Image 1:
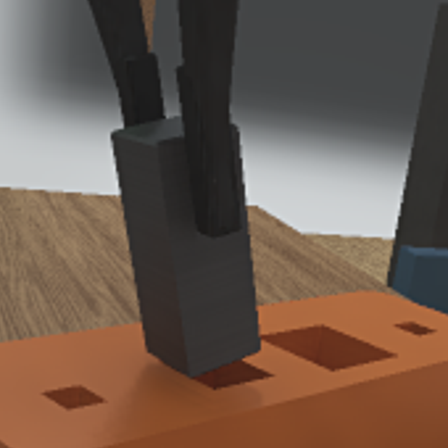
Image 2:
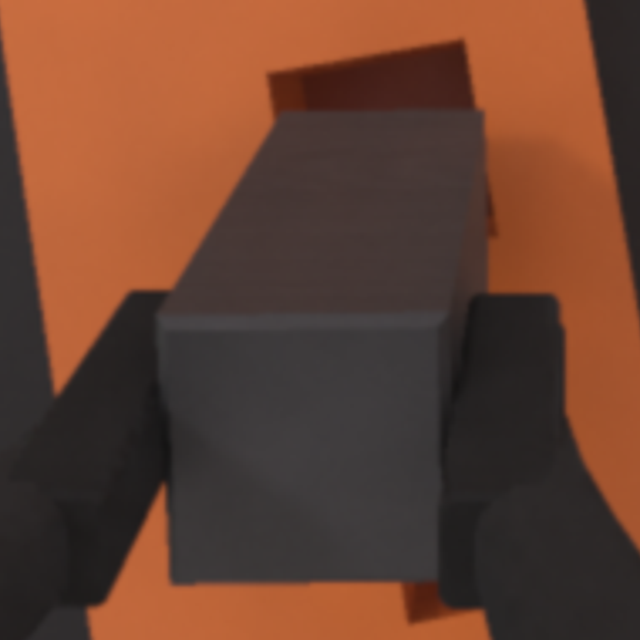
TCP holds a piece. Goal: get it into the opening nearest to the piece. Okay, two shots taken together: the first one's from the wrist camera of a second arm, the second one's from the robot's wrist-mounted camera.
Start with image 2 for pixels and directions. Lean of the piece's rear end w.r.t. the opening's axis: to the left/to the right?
left
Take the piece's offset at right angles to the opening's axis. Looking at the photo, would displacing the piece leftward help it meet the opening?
Yes
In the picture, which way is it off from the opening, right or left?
right
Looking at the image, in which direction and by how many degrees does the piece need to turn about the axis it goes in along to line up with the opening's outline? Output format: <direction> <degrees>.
counterclockwise 9
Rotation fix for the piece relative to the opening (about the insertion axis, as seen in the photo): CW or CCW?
CCW
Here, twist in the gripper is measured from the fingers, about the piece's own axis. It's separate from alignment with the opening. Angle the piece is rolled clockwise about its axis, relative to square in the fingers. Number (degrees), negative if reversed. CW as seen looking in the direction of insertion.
-1
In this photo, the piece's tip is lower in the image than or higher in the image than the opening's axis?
lower
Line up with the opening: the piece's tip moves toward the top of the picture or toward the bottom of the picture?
up
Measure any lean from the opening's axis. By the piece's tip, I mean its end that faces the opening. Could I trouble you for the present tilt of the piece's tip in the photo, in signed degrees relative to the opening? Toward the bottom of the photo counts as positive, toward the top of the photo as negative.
-15°
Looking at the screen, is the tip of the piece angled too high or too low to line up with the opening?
Too high
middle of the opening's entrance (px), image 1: [216, 368]
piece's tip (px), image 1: [203, 353]
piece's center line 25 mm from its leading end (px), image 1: [191, 263]
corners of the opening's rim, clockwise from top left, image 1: [157, 360], [219, 349], [275, 376], [213, 389]
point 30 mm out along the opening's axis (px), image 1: [230, 259]
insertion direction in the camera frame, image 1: [-0.14, 0.92, 0.36]
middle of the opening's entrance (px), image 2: [382, 154]
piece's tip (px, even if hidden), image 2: [386, 205]
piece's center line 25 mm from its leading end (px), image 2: [359, 290]
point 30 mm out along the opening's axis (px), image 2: [360, 167]
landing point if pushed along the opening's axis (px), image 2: [389, 202]
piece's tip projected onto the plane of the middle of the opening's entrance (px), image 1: [201, 371]
